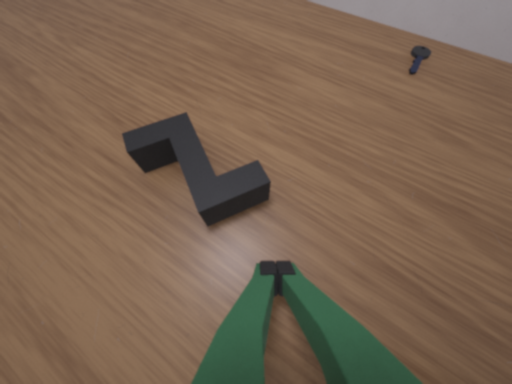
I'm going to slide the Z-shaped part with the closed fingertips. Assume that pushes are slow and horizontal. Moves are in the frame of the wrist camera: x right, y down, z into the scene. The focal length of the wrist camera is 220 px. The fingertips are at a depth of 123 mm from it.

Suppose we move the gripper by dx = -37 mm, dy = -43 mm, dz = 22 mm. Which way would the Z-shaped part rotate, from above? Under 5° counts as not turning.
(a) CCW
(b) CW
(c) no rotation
c
